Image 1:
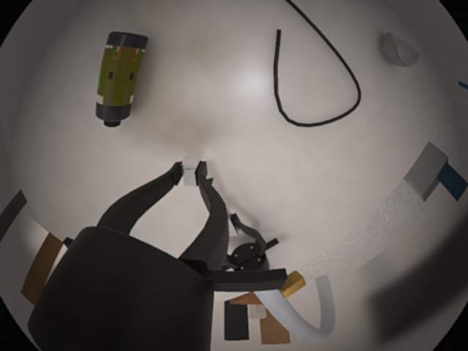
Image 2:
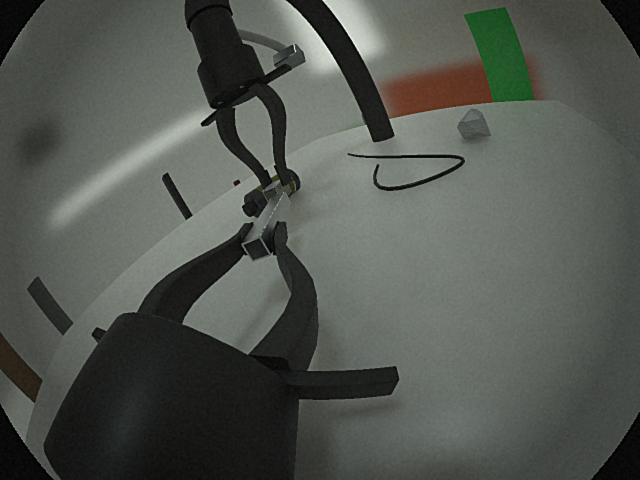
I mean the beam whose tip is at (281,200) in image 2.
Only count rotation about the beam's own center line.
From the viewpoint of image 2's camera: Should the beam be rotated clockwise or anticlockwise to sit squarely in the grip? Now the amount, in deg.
21° clockwise
